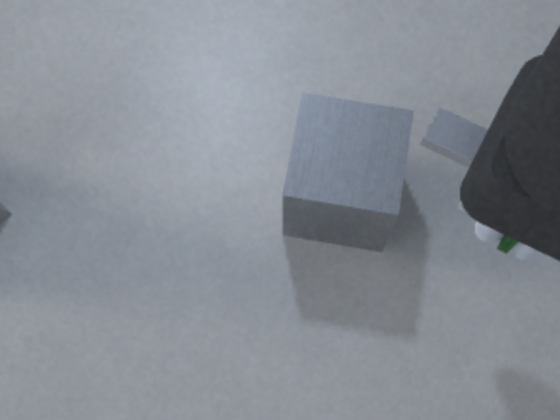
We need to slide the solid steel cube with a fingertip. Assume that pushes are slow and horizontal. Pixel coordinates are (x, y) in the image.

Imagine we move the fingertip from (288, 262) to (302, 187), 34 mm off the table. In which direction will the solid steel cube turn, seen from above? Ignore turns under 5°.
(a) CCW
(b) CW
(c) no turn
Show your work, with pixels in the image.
In the image, it goes mostly up.
The center of mass is at (344, 176). Projected to the push's height, it's at (345, 168).
The push's line passes left of the center of mass.
Pushing up, left of the center of mass, turns it clockwise.
Answer: b
